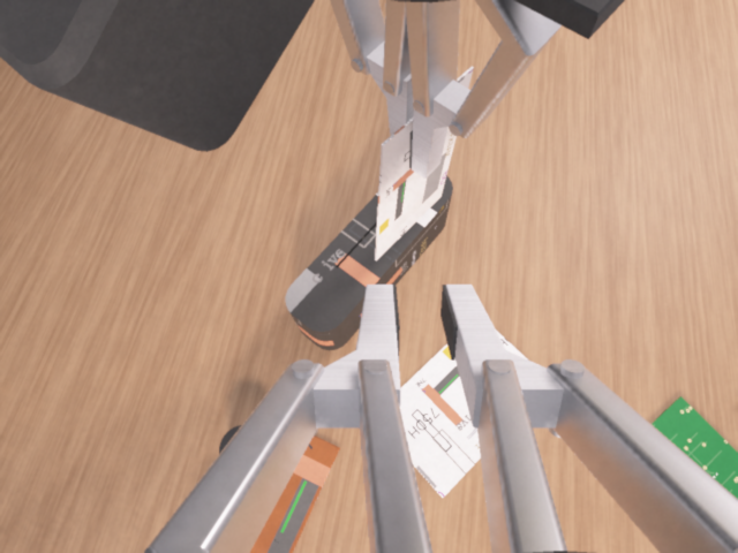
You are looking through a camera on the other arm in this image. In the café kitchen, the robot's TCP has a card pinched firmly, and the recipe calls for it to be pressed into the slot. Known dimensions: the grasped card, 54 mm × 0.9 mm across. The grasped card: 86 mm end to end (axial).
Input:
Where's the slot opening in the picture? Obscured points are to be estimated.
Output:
(368, 231)
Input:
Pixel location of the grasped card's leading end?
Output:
(409, 227)
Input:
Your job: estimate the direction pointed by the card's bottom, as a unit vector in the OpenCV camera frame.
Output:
[-0.03, 0.45, 0.89]
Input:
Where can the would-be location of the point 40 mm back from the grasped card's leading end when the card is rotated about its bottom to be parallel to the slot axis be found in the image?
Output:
(412, 184)
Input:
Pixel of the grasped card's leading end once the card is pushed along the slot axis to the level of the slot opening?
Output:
(408, 234)
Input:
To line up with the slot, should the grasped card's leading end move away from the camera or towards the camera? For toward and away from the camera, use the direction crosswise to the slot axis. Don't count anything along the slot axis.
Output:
Away
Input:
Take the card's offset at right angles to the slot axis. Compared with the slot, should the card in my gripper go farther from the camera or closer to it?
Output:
It should go farther from the camera.
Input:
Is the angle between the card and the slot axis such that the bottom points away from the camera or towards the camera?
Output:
Towards
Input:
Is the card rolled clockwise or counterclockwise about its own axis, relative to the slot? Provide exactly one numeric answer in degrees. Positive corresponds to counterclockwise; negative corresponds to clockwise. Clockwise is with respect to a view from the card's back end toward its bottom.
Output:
-2
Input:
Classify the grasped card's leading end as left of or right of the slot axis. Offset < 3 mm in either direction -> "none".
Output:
Right
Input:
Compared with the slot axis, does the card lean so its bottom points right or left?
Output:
Left
